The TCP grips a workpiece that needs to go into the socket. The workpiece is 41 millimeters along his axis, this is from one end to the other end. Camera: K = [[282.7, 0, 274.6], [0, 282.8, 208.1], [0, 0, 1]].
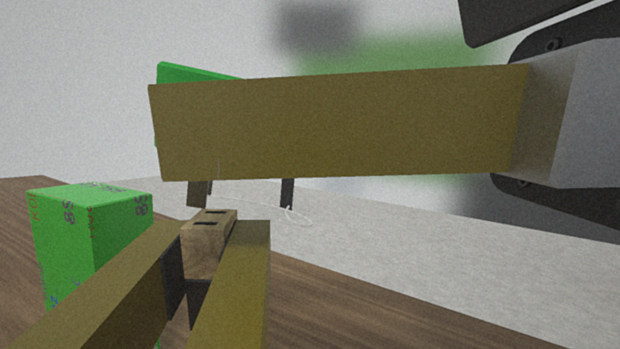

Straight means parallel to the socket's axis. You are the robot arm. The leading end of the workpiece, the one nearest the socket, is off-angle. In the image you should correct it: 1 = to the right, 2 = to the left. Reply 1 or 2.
1

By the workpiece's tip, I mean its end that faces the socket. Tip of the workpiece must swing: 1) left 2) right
2

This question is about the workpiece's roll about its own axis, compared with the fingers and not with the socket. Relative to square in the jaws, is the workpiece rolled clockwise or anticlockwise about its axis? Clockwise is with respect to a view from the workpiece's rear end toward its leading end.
anticlockwise

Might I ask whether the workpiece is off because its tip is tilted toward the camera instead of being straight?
No

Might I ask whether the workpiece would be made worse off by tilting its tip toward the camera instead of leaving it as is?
No

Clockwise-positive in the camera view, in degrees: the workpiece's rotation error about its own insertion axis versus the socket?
-8°

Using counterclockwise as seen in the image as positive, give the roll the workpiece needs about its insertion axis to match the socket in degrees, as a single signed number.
-8

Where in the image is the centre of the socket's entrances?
(211, 217)

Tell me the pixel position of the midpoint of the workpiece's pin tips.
(199, 200)

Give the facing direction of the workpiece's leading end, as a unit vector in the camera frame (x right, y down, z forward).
[-0.20, 0.91, 0.38]

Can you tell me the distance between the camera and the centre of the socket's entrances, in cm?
10.4 cm

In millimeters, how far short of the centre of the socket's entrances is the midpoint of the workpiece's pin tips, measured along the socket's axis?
6.5 mm

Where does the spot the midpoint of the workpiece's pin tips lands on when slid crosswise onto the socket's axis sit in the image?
(209, 200)

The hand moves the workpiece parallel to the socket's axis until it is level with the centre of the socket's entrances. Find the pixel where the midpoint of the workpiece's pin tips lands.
(200, 217)
